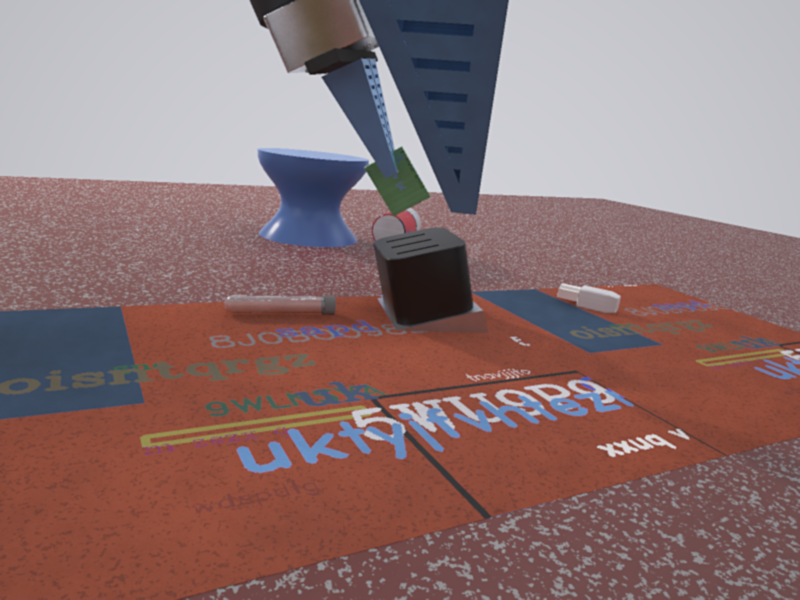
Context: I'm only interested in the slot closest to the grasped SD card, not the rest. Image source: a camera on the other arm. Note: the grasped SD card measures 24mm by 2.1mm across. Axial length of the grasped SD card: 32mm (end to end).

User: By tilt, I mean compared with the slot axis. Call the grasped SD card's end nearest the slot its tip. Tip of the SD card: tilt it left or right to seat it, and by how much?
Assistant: Left by 21.1°

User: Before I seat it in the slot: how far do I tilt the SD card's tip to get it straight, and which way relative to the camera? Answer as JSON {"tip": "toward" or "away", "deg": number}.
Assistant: {"tip": "toward", "deg": 4.9}

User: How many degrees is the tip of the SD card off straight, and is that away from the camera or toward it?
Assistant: 4.9°, away from the camera
